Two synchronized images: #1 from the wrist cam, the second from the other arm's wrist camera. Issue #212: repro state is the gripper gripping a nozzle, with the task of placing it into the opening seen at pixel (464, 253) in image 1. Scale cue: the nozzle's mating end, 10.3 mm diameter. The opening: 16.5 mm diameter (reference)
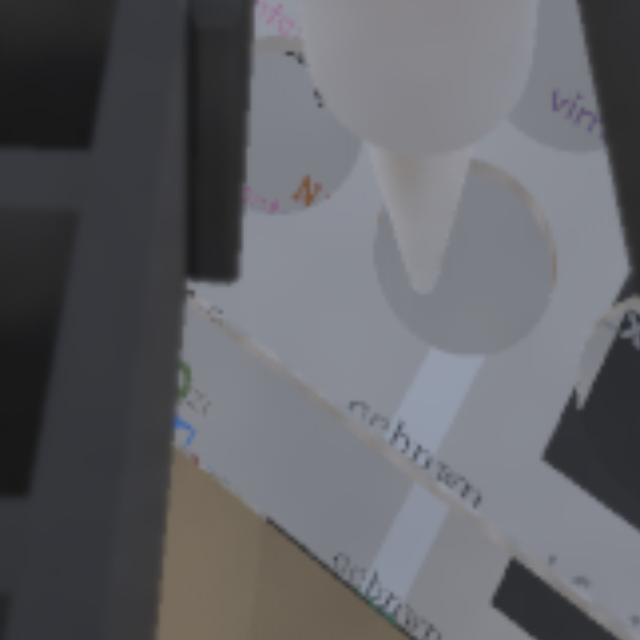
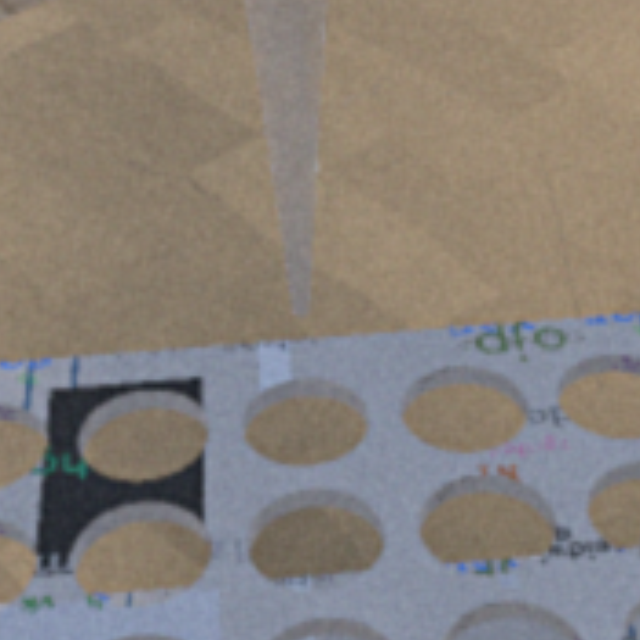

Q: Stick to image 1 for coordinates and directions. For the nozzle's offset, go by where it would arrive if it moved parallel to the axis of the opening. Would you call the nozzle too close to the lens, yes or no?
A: Yes
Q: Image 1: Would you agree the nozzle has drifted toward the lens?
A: Yes
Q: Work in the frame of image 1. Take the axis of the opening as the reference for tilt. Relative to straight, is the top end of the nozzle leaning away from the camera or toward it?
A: It leans 4 degrees toward the camera.
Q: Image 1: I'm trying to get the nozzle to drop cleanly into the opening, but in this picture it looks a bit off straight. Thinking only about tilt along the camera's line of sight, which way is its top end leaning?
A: Toward the camera
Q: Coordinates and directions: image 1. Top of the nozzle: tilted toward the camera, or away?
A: Toward
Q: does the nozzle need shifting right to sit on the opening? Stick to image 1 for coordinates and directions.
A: yes
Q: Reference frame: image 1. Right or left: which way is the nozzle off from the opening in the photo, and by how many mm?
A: Left, 3.1 mm
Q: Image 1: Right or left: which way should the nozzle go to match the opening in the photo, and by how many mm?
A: Right, 3.1 mm
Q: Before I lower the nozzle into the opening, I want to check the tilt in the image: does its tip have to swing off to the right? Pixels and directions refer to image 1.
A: No
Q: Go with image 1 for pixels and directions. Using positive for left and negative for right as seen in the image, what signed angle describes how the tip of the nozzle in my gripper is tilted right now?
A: -3°
